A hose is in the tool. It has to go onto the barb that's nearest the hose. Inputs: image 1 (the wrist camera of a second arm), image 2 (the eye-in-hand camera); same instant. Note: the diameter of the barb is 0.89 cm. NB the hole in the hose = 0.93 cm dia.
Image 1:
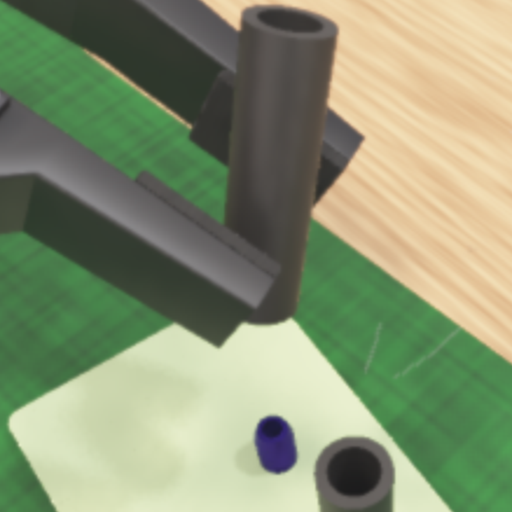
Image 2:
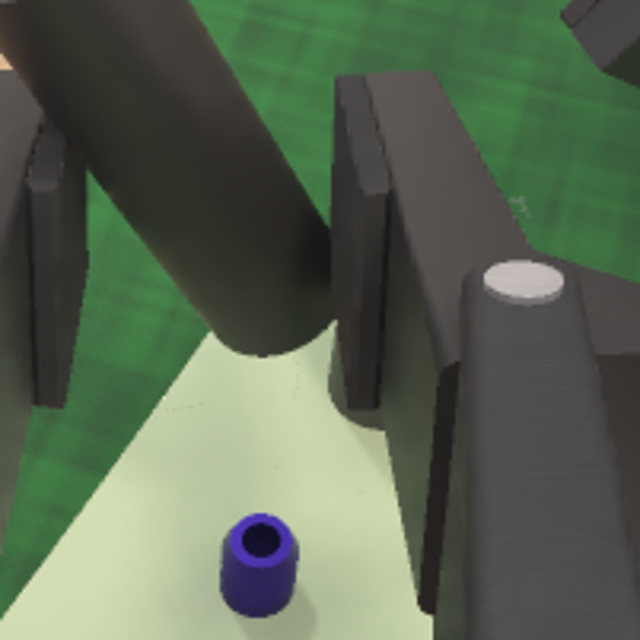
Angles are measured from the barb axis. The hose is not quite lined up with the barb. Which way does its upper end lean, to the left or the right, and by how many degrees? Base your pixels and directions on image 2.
To the left, 23°
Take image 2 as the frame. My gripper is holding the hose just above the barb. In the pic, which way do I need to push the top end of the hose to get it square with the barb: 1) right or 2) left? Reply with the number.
1
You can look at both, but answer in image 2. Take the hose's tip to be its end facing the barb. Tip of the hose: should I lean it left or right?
Left.
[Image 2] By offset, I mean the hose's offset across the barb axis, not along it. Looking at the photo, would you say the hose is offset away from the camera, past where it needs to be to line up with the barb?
Yes
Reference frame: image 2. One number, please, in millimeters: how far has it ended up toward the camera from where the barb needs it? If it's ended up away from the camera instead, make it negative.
-2.9 mm
